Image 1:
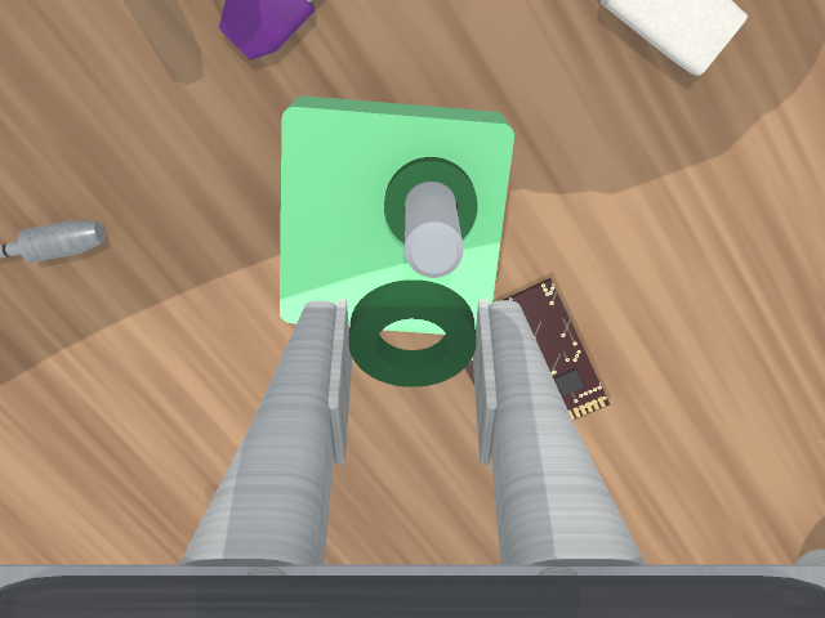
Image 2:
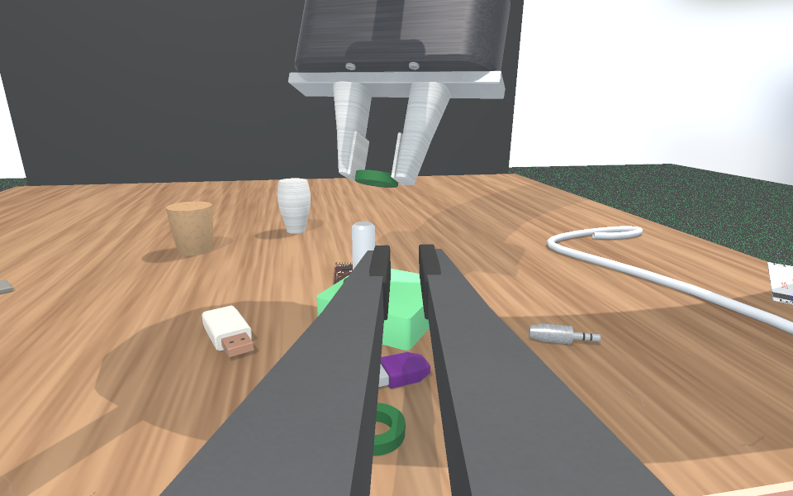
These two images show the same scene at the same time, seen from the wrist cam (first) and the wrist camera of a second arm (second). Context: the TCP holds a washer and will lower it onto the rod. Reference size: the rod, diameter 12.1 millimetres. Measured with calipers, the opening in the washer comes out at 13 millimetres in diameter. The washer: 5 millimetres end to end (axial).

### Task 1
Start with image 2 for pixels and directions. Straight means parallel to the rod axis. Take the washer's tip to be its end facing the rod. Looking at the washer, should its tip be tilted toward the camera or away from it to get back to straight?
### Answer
away
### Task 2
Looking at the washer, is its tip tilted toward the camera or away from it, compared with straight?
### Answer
toward
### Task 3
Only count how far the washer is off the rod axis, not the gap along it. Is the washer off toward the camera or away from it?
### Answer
away
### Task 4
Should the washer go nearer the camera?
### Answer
Yes
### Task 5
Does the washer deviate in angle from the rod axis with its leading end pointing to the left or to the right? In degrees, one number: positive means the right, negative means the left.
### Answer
-8
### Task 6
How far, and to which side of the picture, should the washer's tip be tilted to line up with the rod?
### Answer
8° to the right
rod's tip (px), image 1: (434, 252)
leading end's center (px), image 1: (412, 325)
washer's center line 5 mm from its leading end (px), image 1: (412, 345)
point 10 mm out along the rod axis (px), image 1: (435, 270)
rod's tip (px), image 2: (363, 223)
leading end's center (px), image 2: (376, 183)
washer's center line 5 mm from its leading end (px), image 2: (377, 174)
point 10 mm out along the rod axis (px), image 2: (363, 204)
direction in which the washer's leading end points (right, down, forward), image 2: [-0.13, 0.99, 0.00]
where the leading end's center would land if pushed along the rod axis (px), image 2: (376, 221)
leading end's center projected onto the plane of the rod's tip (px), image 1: (412, 284)
